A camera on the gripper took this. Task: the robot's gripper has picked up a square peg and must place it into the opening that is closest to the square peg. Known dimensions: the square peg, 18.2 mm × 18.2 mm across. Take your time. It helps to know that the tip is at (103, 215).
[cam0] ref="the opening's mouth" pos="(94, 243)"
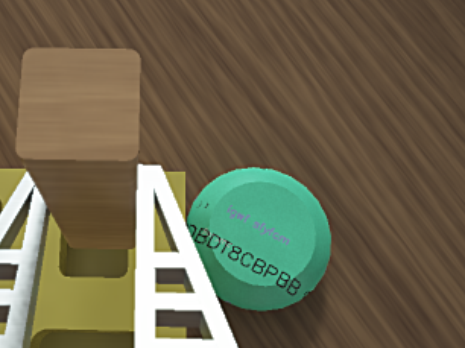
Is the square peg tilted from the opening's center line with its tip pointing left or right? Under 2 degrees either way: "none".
none

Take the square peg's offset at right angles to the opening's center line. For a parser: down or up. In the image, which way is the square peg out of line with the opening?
up
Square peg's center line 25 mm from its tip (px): (97, 189)
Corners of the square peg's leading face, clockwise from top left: (70, 181), (137, 183), (136, 249), (67, 248)

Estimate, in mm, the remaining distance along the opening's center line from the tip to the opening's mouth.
Hard to tell when looking along the axis: roughly 17 to 36 mm. A side view would settle it.
